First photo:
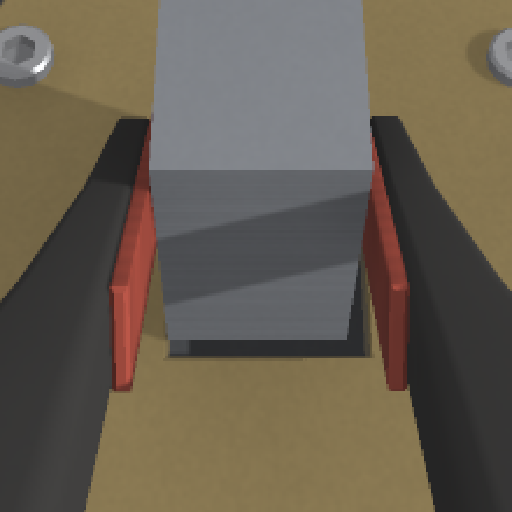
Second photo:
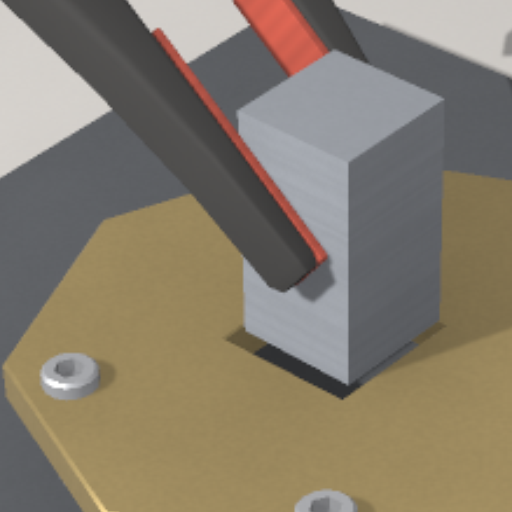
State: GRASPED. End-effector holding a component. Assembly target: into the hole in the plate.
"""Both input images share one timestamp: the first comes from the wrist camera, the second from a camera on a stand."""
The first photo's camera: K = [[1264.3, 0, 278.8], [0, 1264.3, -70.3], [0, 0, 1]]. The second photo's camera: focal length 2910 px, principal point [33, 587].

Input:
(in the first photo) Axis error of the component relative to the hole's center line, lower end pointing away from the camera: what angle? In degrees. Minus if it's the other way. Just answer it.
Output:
-1.3

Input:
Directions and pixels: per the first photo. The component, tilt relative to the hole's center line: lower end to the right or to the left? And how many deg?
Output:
0.0°

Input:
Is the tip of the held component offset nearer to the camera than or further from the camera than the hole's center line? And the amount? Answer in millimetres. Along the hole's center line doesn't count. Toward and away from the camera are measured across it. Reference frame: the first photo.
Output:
0.2 mm further

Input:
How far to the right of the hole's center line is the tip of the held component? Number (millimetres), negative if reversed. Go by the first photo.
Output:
-1.0

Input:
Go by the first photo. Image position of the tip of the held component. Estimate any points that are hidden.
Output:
[257, 256]

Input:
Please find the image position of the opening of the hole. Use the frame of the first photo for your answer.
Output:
[267, 260]

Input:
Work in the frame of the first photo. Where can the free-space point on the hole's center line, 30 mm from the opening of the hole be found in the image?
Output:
[274, 88]

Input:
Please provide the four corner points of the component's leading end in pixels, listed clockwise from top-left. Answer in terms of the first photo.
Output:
[175, 180], [338, 180], [346, 339], [167, 339]

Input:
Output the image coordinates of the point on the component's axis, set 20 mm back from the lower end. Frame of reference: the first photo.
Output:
[259, 145]

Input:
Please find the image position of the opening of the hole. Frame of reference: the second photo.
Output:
[335, 330]

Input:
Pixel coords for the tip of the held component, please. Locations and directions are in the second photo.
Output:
[342, 325]

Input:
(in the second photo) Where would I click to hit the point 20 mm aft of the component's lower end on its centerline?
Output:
[341, 181]

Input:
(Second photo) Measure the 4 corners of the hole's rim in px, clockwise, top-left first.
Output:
[224, 337], [328, 266], [446, 323], [342, 398]

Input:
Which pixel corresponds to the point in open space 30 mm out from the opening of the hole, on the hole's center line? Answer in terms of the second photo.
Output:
[328, 108]

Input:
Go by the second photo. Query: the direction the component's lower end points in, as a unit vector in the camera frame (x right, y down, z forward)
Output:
[0.08, 0.74, 0.67]

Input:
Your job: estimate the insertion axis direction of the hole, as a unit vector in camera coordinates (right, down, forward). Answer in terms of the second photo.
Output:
[0.09, 0.75, 0.66]

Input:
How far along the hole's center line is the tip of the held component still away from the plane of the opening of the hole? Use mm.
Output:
0.3 mm

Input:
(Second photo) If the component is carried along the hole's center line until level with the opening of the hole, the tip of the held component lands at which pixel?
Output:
[342, 327]

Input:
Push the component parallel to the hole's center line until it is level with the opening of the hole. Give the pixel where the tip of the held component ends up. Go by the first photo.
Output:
[257, 257]
